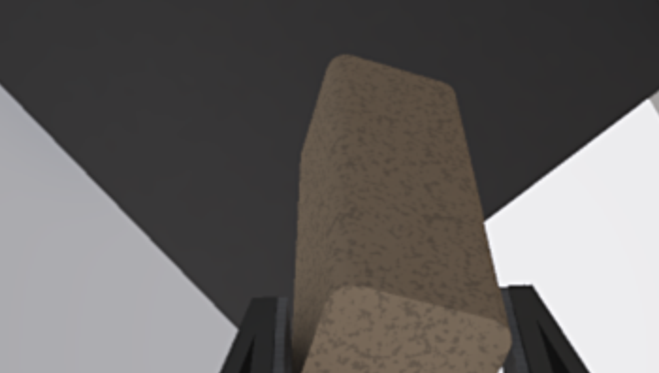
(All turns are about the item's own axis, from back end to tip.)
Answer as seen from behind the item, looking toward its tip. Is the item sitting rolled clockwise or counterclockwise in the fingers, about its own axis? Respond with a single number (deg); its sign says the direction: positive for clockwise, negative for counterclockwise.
19.7
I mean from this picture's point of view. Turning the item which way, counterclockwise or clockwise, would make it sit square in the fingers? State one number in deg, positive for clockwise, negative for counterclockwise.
-19.7
